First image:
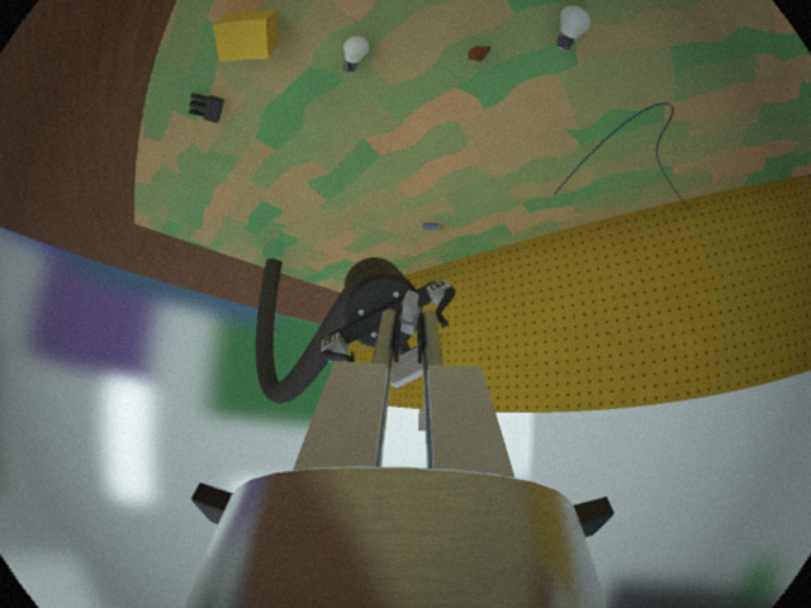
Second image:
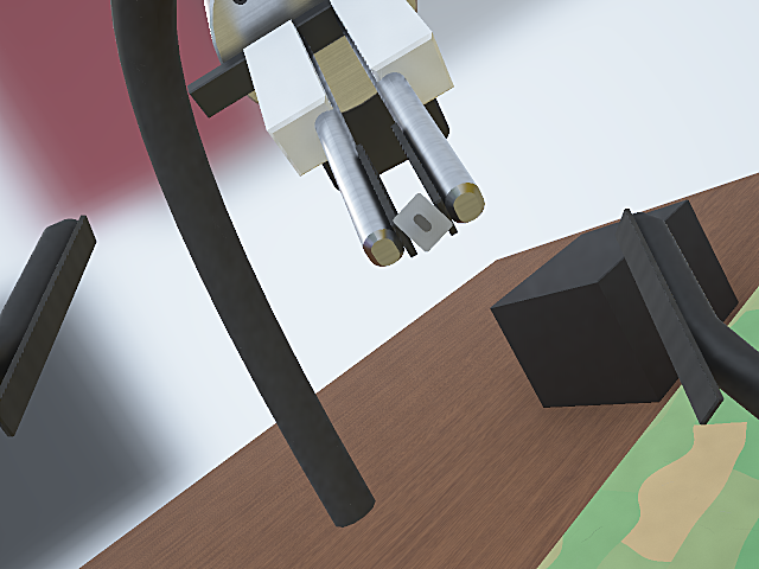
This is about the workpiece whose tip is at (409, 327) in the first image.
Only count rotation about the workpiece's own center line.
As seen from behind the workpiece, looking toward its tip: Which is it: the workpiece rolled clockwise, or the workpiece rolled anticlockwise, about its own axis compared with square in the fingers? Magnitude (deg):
clockwise, 18.4°

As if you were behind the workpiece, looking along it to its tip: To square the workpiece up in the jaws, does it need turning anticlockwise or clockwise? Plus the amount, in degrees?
anticlockwise, 18.4°

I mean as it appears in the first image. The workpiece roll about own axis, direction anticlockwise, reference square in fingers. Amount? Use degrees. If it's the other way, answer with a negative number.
-18.4
